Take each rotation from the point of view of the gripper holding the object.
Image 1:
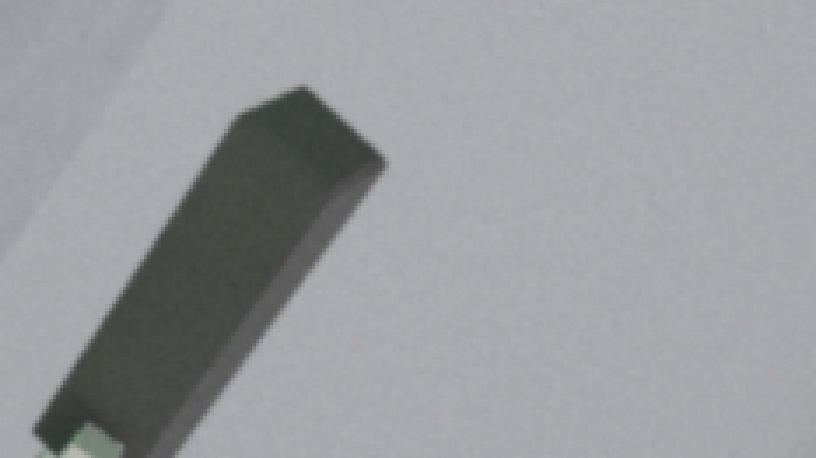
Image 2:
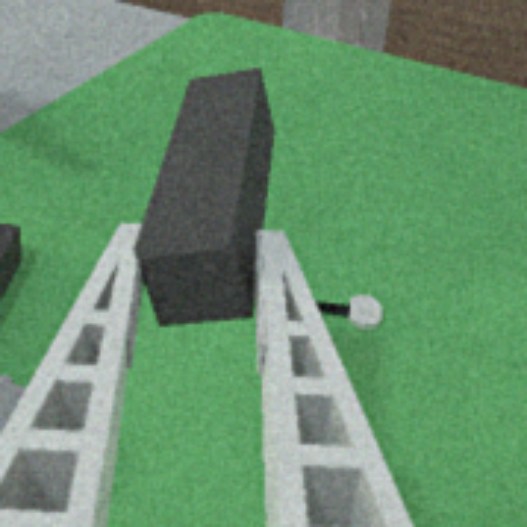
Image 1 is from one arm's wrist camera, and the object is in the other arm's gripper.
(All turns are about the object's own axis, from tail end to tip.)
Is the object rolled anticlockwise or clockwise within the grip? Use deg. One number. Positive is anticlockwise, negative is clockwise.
16
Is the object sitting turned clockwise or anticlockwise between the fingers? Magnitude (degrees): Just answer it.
Anticlockwise, 16°
